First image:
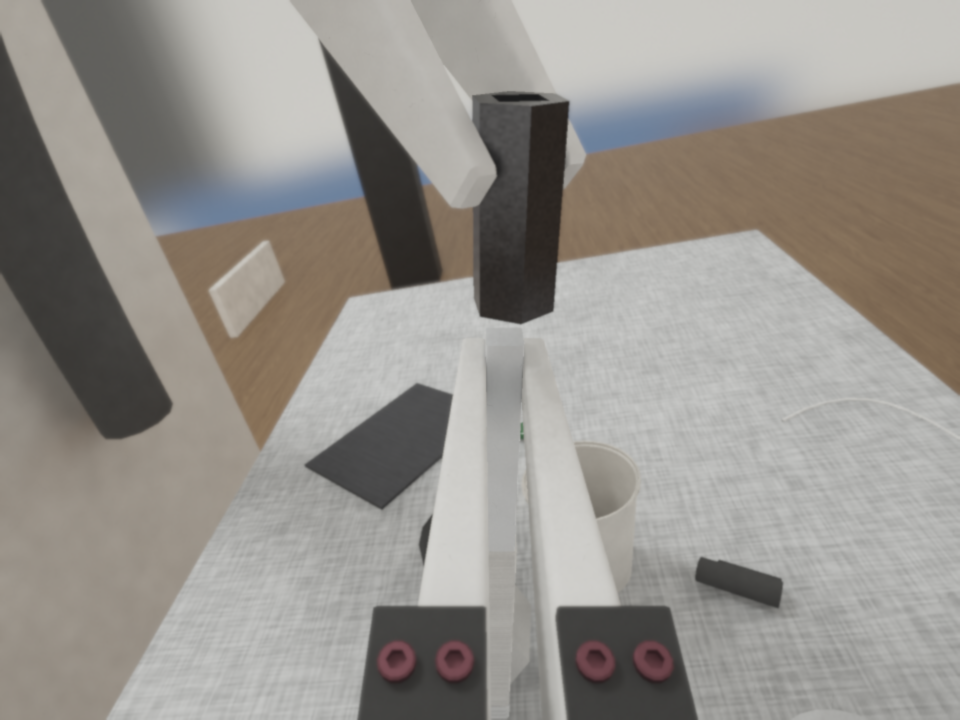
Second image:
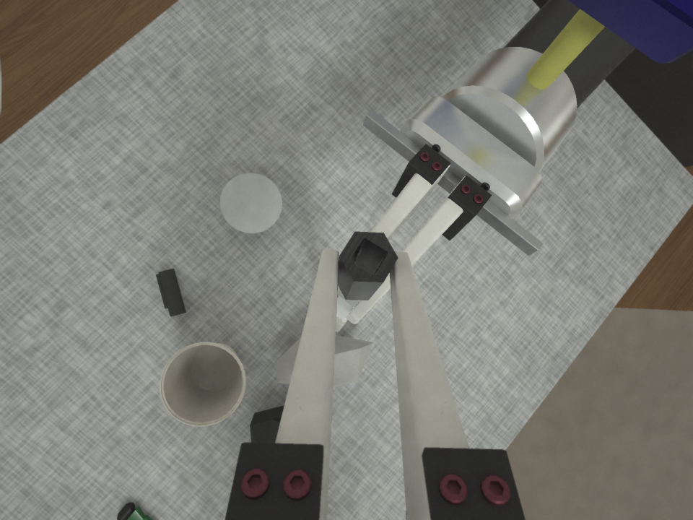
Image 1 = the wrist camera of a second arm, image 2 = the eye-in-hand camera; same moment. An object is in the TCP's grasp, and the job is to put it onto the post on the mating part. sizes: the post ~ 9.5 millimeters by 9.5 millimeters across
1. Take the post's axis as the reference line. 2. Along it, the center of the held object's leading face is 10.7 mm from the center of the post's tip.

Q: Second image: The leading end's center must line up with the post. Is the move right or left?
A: Left

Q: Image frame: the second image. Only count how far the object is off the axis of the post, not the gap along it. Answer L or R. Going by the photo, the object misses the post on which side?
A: R

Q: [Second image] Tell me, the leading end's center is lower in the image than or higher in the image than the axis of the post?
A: Higher

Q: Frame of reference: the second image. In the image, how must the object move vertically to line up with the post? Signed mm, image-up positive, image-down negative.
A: -4.1 mm

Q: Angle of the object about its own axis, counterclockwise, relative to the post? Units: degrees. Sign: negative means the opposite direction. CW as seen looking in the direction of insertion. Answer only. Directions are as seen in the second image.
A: 9

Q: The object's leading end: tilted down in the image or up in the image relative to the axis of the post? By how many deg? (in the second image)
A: 0°
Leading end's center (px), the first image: (512, 305)
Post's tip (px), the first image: (504, 336)
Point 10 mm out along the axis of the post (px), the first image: (505, 300)
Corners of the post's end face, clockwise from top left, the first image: (485, 327), (522, 327), (524, 345), (485, 345)
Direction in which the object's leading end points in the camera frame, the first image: [0.00, 0.85, 0.53]
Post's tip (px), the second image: (352, 293)
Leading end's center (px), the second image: (357, 280)
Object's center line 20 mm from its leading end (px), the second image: (361, 271)
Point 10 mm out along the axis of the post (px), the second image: (353, 290)
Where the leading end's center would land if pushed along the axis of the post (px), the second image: (355, 284)
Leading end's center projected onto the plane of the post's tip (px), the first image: (511, 344)
